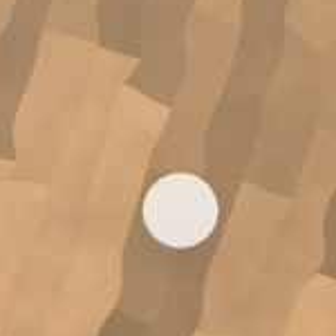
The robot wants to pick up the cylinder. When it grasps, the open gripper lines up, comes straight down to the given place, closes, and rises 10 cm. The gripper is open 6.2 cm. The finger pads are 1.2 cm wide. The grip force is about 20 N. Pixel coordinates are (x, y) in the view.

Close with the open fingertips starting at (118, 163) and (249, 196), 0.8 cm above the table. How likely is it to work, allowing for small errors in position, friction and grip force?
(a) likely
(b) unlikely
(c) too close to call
c
